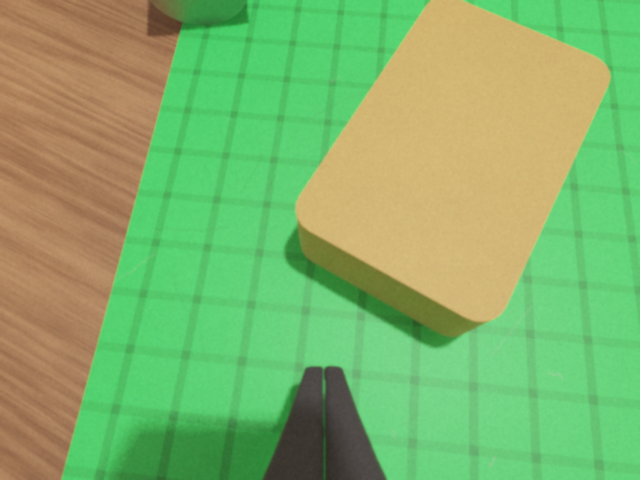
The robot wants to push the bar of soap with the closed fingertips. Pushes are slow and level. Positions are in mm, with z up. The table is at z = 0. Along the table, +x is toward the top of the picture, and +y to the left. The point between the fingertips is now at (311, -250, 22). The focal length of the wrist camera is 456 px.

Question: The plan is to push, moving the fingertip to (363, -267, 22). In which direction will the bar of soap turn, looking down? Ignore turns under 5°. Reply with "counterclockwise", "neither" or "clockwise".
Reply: clockwise
